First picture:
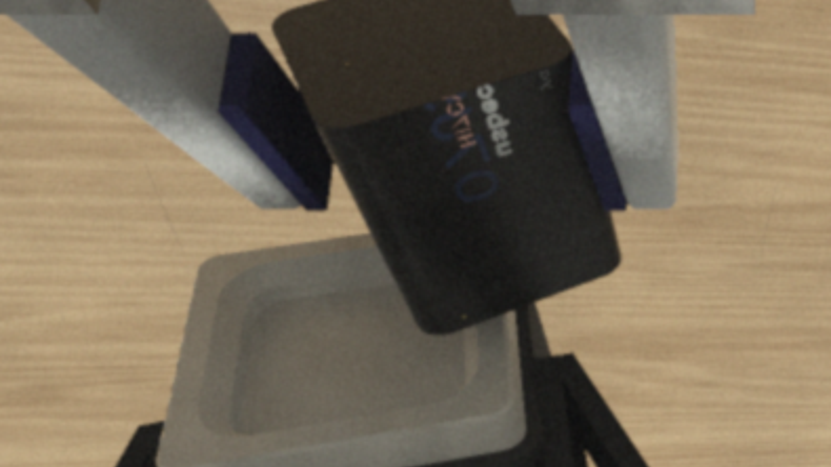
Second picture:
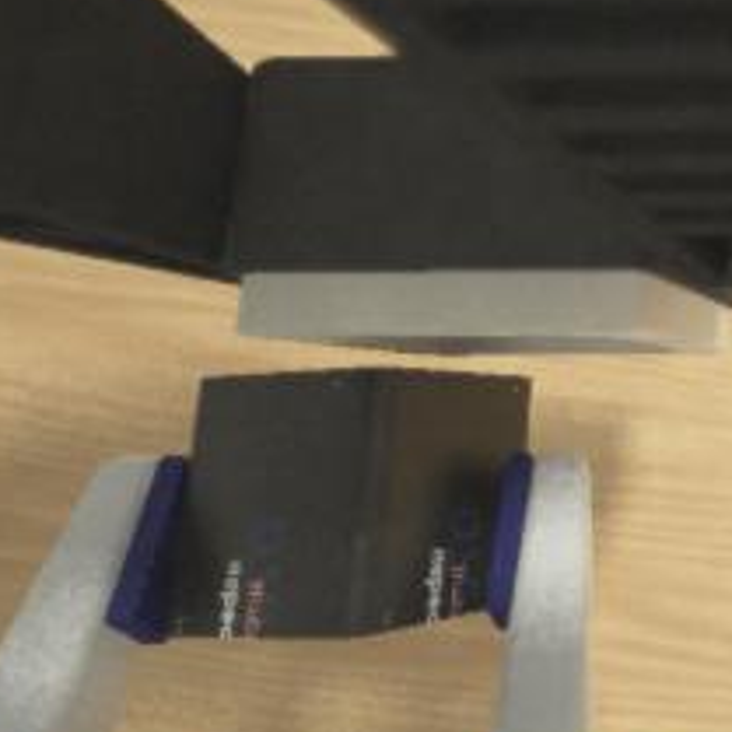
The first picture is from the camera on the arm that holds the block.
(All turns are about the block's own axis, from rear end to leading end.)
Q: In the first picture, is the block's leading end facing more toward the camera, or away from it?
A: Away
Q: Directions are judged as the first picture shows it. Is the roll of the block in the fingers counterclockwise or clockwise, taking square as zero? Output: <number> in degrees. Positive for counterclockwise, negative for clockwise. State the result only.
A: 29
